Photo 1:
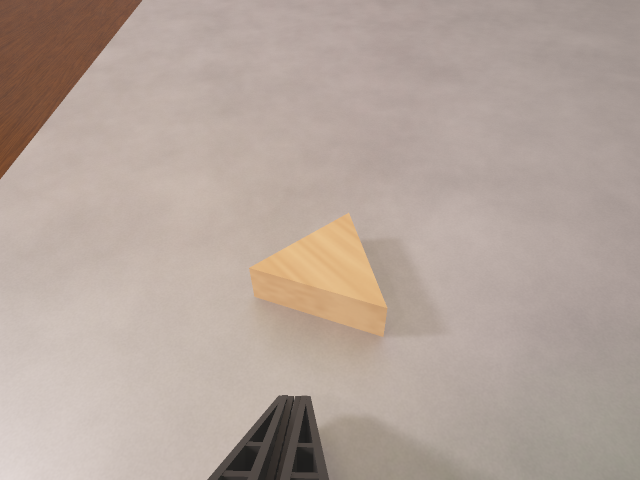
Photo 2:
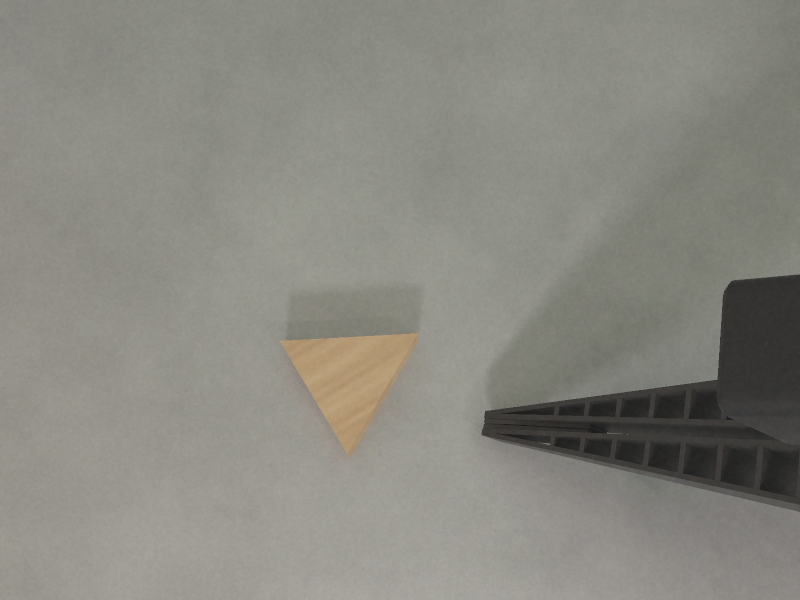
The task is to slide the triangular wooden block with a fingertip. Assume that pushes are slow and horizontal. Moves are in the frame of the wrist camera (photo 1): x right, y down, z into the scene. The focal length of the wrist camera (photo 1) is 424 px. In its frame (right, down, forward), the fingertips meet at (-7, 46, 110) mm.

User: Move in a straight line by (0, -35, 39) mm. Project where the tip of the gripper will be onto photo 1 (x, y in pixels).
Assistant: (302, 269)

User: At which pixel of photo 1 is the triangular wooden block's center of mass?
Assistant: (327, 274)

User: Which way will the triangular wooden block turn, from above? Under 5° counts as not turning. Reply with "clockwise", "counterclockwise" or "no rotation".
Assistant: clockwise
